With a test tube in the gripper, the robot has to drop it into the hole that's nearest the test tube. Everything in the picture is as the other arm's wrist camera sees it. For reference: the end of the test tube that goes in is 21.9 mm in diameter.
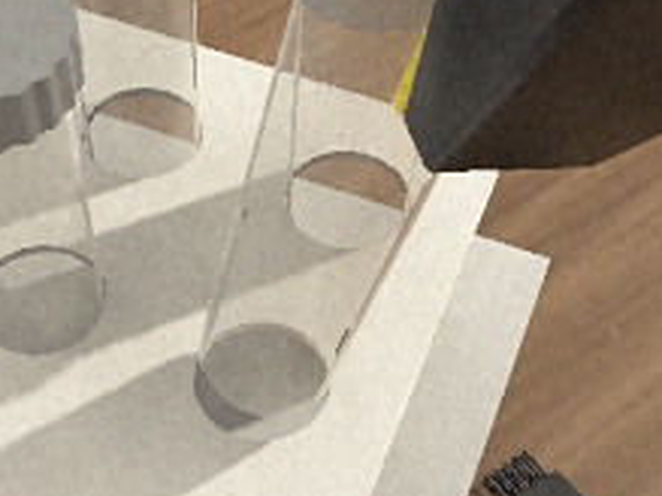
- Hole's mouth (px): (261,379)
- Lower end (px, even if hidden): (266,357)
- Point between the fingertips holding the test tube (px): (425,5)
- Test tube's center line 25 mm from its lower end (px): (299,273)
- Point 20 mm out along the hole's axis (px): (264,311)
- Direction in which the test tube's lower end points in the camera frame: [-0.16, 0.45, 0.88]
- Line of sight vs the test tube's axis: 30°
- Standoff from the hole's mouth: 7.8 mm
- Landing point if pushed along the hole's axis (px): (265,381)

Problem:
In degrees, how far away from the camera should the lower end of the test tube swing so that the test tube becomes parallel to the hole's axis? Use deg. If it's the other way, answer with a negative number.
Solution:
-3

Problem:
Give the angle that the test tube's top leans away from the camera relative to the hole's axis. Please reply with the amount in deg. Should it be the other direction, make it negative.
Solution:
-3

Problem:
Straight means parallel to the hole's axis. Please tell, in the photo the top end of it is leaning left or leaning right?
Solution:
right

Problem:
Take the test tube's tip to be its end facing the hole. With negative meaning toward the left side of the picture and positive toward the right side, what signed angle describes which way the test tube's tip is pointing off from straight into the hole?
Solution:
-9°

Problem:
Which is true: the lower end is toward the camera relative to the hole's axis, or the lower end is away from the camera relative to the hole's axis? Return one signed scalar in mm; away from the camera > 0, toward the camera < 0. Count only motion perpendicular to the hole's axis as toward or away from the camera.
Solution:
-0.5
